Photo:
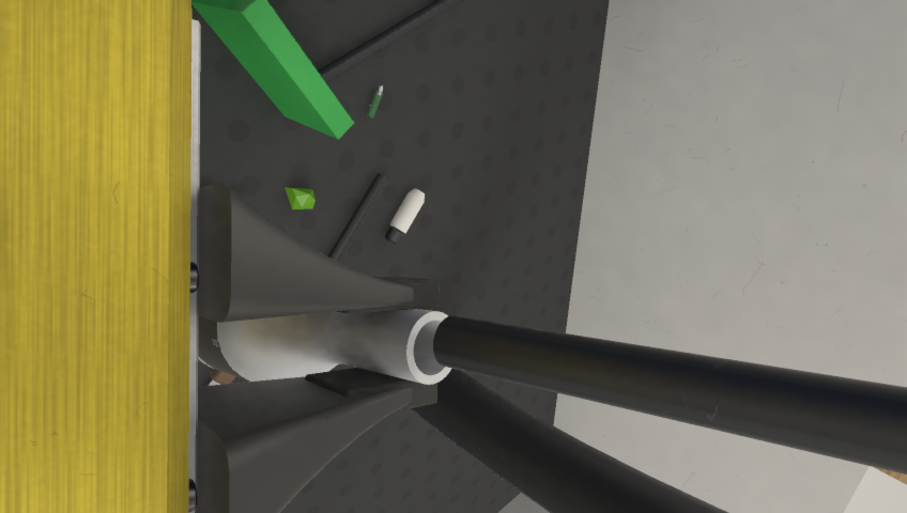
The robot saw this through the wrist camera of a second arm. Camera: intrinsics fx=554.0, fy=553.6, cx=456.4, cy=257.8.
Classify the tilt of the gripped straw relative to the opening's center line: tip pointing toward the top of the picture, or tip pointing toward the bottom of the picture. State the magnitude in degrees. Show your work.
Tip at (449, 341)
50 mm back along its center line: (698, 389)
If it were straight, that would be at (690, 380)
The difference has a component of 7.9 px toward the bottom of the picture
At about 6.63 px/mm, that's 7.9 / 6.63 = 1.2 mm
Its tail end leans asin(1.2 / 50) = 1° that way, so its tip points toward the top of the picture
=> Up, 1°
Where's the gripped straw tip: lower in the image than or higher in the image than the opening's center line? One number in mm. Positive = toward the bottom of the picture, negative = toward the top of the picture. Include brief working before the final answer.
Tip at (449, 341), opening at (433, 347)
Gap along the axis ≈ 7.2 mm
Pushed straight in, it lands at (426, 337)
Its miss has a component of 9.1 px toward the top of the picture
Scale that way ≈ 4.56 px/mm
Offset = 9.1 / 4.56 = 2.0 mm
=> -2.0
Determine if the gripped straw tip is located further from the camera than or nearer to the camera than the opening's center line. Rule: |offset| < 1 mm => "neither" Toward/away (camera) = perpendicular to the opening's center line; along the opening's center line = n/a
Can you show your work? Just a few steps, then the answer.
Tip at (449, 341), opening at (433, 347)
Gap along the axis ≈ 7.2 mm
Pushed straight in, it lands at (426, 337)
Its miss has a component of 9.2 px nearer to the camera
Scale that way ≈ 3.17 px/mm
Offset = 9.2 / 3.17 = 2.9 mm
=> Nearer
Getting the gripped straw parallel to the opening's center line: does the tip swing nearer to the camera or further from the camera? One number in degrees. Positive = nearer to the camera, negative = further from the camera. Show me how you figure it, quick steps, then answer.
Tip at (449, 341)
50 mm back along its center line: (698, 389)
If it were straight, that would be at (690, 380)
The difference has a component of 9.3 px further from the camera
At about 2.34 px/mm, that's 9.3 / 2.34 = 4.0 mm
Its tail end leans asin(4.0 / 50) = 5° that way, so its tip points nearer to the camera
=> -5
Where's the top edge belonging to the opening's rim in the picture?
(438, 320)
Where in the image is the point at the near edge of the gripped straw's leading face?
(433, 338)
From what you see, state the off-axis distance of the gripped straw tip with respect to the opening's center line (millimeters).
3.5 mm
